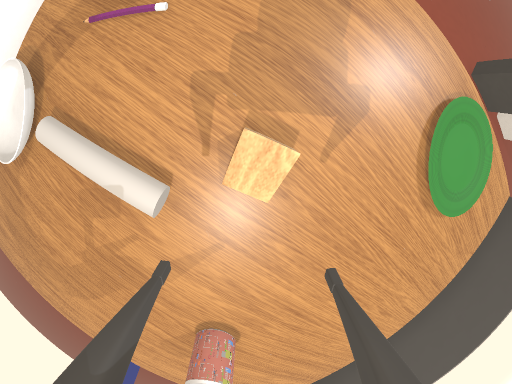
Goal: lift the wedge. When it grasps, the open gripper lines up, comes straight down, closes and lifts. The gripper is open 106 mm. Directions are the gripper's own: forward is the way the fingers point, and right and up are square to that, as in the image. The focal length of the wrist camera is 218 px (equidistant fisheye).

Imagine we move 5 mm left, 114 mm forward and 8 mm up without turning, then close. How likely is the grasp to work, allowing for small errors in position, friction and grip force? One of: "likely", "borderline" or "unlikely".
unlikely
